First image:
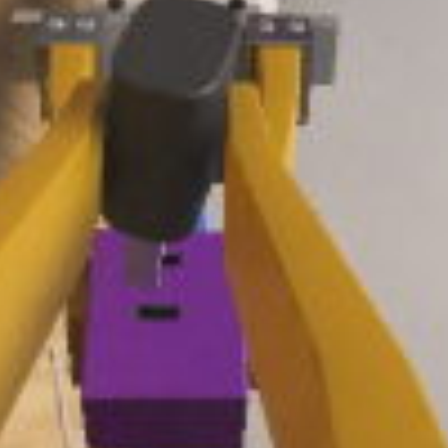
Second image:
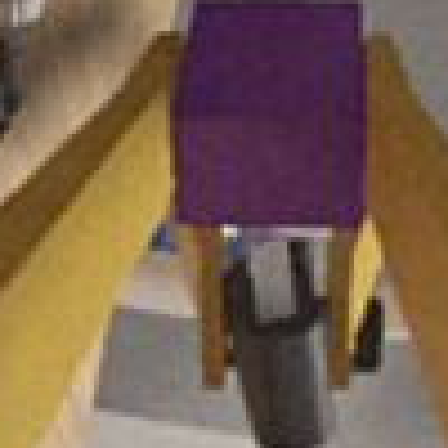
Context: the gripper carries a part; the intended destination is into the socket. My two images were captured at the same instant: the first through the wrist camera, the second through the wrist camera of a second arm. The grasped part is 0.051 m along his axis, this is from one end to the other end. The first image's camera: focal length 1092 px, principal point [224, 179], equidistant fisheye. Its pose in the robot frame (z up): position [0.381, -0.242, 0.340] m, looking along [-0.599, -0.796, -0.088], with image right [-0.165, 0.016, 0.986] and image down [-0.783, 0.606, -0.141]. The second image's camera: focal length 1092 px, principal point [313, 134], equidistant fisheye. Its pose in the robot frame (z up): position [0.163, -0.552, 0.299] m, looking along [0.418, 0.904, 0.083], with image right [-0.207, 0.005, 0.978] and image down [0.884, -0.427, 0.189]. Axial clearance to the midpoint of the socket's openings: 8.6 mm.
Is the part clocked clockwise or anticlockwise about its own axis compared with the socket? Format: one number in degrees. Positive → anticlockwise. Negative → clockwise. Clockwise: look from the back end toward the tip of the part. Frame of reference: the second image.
-16
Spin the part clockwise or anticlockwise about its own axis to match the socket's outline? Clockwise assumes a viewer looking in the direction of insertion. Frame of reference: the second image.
anticlockwise
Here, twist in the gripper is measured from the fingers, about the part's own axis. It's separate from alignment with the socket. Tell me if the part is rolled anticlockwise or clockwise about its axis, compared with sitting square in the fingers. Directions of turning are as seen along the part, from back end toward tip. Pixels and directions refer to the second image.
clockwise
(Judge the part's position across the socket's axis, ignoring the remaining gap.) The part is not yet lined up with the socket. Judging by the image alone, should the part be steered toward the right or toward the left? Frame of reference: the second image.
Toward the right
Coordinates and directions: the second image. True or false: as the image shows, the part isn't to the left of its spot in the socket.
False
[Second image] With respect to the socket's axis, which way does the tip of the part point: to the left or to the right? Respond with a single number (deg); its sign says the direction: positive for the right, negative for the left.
-5
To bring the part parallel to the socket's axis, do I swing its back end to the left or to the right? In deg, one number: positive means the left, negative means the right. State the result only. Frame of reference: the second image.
+5
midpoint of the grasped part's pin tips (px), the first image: [150, 259]
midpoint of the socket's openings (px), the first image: [158, 285]
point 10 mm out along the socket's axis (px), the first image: [157, 250]
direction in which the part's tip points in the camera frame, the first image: [-0.13, 0.69, 0.71]
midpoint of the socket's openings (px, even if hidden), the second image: [264, 177]
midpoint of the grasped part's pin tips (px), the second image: [257, 215]
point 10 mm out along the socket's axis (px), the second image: [265, 225]
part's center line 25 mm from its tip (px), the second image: [273, 319]
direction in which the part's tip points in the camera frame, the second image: [-0.08, -0.82, -0.56]
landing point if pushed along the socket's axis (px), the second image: [256, 174]
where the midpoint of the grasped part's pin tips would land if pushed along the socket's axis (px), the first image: [151, 289]
